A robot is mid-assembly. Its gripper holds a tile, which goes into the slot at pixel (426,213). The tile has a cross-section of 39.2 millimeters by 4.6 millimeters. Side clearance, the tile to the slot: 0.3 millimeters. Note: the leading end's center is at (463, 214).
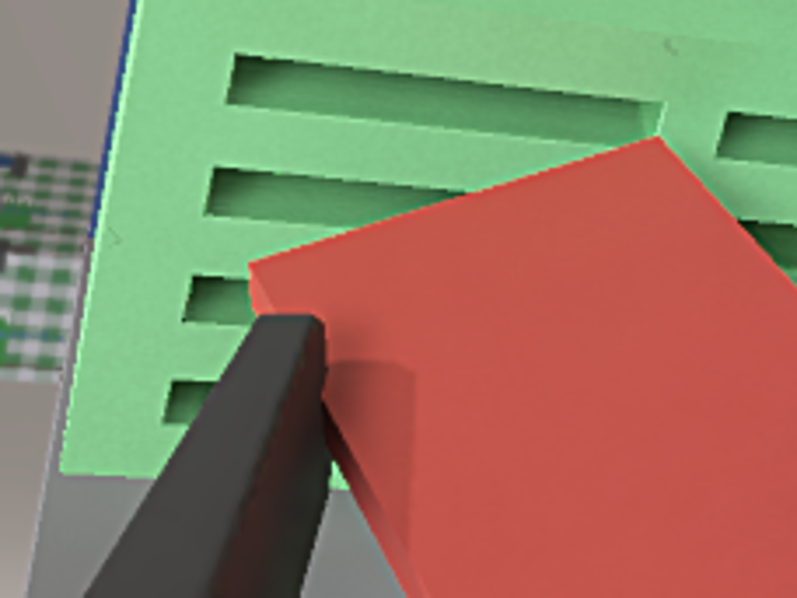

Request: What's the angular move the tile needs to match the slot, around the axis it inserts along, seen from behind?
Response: 14 degrees clockwise

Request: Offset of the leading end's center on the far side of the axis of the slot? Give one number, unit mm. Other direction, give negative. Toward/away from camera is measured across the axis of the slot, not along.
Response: -5.3

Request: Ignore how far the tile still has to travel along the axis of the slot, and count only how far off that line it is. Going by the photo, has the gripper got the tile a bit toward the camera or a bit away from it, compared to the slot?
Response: A bit toward the camera, 5.3 mm.

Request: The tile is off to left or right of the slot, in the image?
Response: Right

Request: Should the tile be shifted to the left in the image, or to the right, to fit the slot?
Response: It should be shifted to the left.

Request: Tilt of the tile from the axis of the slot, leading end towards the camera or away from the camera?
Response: Towards

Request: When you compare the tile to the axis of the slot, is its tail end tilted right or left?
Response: Right

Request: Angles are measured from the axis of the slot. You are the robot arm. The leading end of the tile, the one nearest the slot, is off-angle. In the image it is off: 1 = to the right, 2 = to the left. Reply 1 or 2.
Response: 2
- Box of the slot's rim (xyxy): [205, 167, 635, 255]
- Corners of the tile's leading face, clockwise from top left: (247, 260), (657, 133), (656, 174), (250, 303)
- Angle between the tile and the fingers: 32 degrees
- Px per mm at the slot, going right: 10.8
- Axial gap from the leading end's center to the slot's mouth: 8.9 mm
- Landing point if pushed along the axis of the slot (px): (456, 159)
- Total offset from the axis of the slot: 6.3 mm
